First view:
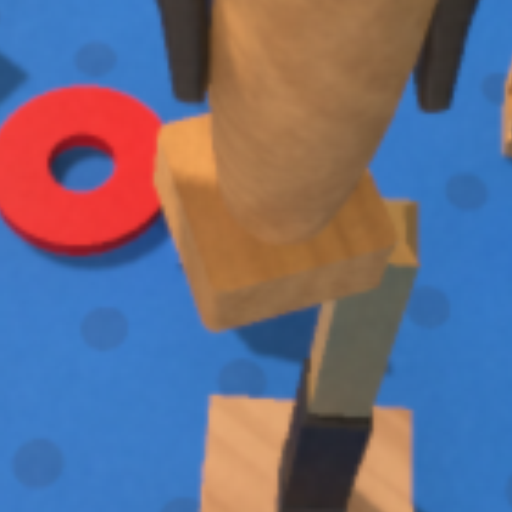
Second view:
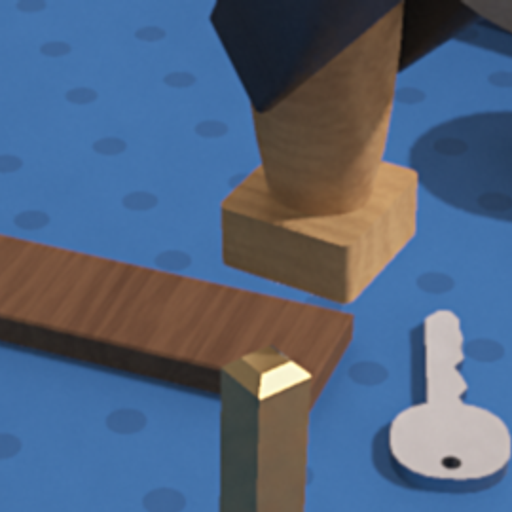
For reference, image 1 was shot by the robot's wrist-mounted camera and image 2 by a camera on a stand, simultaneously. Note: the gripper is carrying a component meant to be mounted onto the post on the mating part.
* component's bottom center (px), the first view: [265, 229]
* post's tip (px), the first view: [384, 222]
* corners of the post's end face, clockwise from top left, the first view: [364, 202], [404, 205], [405, 241], [364, 238]
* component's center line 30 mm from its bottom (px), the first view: [310, 37]
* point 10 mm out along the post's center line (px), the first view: [399, 169]
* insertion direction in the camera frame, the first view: [-0.08, 0.61, 0.79]
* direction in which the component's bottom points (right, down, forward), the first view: [-0.13, 0.61, 0.78]
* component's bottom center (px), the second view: [319, 248]
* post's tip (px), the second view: [266, 360]
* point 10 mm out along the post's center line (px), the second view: [268, 287]
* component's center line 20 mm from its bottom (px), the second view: [320, 98]
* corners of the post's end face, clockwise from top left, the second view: [241, 357], [269, 345], [290, 362], [262, 374]
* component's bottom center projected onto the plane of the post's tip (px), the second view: [316, 300]
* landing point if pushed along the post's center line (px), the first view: [260, 266]

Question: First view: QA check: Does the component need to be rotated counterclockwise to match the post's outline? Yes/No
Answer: No

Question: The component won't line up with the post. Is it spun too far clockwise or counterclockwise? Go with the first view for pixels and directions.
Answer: It's spun 22° too far counterclockwise.

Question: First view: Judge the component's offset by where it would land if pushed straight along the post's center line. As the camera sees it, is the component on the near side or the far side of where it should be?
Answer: the near side

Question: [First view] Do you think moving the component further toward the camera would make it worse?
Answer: Yes

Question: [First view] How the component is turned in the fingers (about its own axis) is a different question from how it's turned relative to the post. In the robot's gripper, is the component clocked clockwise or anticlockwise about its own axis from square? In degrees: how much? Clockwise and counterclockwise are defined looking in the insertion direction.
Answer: anticlockwise, 22°

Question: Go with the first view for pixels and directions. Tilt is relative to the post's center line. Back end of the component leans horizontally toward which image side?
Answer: Right

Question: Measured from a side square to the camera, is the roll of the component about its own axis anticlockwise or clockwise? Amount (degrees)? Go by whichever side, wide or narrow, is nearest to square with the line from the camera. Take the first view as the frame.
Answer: anticlockwise, 31°

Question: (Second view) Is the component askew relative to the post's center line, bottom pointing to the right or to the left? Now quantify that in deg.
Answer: right, 2°

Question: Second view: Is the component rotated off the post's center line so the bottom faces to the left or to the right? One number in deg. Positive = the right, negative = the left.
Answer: +2

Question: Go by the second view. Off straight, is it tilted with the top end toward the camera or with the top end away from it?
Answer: Top toward

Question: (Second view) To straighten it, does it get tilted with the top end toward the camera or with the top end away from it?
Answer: Top away
